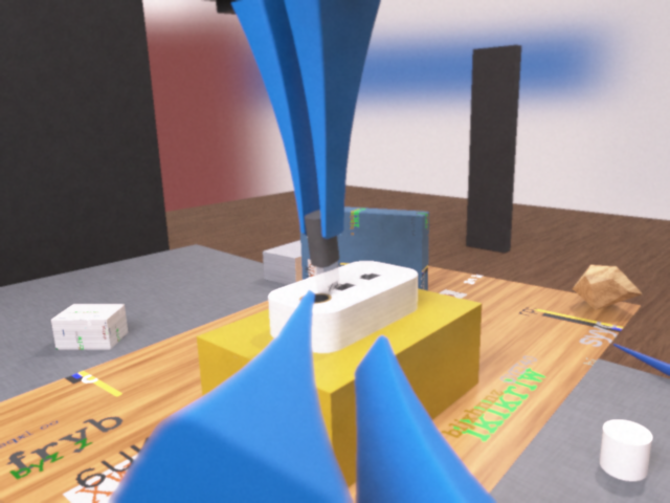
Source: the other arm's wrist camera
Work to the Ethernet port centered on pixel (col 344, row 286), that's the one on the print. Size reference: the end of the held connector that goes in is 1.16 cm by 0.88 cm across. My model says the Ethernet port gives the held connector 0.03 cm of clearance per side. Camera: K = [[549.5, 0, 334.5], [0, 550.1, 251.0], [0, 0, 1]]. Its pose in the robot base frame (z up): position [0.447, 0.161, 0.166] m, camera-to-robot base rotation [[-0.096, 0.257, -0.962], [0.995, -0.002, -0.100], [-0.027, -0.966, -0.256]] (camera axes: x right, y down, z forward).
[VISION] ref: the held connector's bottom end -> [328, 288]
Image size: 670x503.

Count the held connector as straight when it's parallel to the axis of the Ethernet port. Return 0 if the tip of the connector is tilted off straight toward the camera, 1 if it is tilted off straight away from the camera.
1
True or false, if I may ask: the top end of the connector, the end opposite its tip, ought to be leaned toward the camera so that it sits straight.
False
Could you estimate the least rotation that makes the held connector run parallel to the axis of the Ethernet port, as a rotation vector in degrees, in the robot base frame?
[-4, -6, 0]
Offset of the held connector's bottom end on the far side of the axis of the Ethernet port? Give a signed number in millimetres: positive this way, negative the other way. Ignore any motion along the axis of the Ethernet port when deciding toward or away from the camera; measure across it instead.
-9.2
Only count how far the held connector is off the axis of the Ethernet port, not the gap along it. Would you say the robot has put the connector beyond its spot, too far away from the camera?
No
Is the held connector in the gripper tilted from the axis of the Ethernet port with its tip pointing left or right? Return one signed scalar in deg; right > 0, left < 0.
5
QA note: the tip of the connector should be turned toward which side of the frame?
Left
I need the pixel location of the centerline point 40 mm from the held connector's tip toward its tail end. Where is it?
[319, 214]
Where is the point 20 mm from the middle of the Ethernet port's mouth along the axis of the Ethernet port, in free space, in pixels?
[343, 250]
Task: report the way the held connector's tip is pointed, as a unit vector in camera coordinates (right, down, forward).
[0.11, 0.93, 0.35]
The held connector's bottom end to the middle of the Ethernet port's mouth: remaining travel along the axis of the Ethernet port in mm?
2.3 mm
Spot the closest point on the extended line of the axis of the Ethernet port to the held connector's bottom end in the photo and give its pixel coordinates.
[344, 282]
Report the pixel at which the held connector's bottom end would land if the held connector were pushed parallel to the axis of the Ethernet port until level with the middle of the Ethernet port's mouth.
[329, 293]
